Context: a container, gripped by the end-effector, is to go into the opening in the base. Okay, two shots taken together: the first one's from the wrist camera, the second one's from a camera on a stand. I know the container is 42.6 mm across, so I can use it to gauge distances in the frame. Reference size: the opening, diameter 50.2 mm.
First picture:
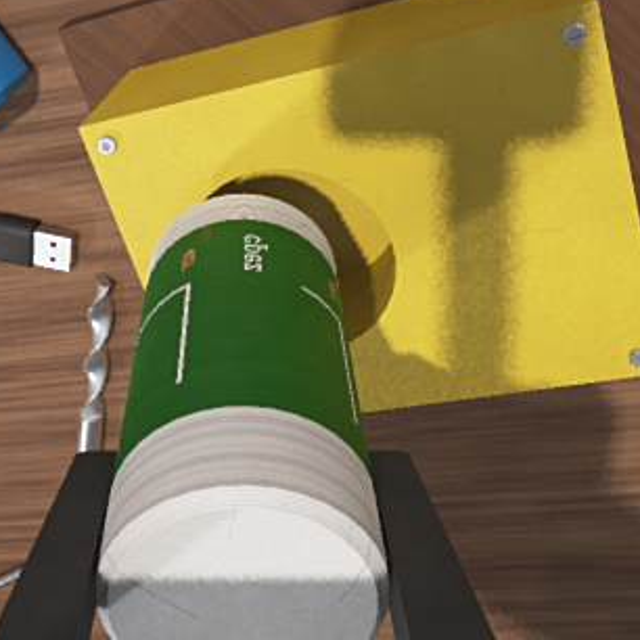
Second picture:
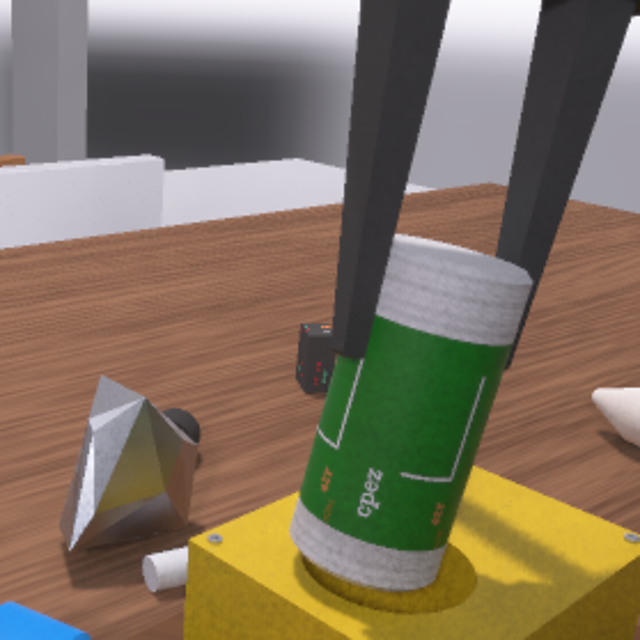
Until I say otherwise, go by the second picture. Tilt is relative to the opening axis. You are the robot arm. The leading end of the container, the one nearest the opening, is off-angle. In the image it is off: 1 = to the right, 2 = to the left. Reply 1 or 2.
2
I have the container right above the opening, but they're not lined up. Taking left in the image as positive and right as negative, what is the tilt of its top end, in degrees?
-9°
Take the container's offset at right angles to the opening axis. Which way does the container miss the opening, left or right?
left
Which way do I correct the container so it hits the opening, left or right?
right
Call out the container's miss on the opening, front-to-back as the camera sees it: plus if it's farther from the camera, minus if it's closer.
-6 mm
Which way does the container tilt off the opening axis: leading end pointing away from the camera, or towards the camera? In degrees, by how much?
7° towards
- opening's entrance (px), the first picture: (288, 265)
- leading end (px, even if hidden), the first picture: (242, 271)
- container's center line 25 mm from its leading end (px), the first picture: (242, 336)
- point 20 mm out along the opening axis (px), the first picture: (274, 314)
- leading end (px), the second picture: (360, 555)
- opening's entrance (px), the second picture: (387, 563)
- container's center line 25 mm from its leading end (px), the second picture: (384, 476)
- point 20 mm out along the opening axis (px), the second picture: (396, 502)
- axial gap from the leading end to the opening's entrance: 5 mm
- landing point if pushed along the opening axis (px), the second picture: (358, 569)
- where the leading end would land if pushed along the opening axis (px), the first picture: (246, 261)
